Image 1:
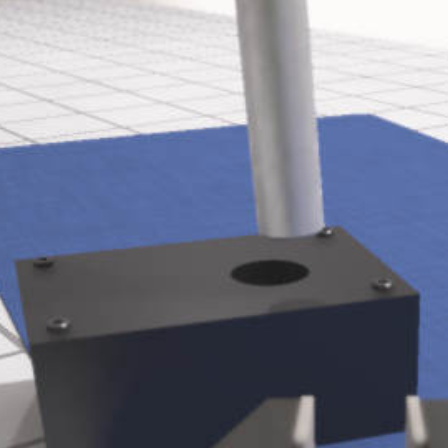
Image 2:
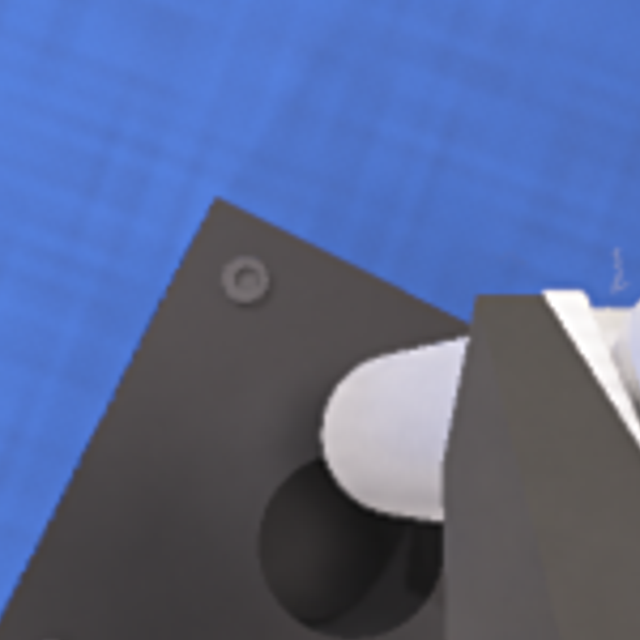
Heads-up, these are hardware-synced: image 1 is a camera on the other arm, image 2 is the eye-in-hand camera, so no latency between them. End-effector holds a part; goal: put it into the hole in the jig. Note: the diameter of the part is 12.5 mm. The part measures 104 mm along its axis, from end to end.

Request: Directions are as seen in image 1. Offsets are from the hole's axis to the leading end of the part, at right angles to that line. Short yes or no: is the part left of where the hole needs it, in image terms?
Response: No
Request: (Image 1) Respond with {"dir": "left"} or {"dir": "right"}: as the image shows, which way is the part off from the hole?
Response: {"dir": "right"}
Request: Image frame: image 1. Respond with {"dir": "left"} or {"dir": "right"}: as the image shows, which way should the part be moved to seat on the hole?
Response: {"dir": "left"}
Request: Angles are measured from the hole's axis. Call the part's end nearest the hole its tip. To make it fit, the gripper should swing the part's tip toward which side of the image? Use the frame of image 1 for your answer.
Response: Left
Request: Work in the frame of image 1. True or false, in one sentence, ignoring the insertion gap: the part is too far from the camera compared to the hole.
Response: False, it is not too far from the camera.
